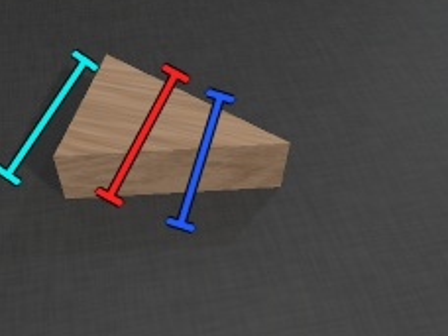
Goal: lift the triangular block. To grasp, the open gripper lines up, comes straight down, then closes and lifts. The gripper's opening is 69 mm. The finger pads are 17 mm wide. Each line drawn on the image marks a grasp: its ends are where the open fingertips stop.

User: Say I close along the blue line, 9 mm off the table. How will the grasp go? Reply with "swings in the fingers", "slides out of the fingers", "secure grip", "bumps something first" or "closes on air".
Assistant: secure grip
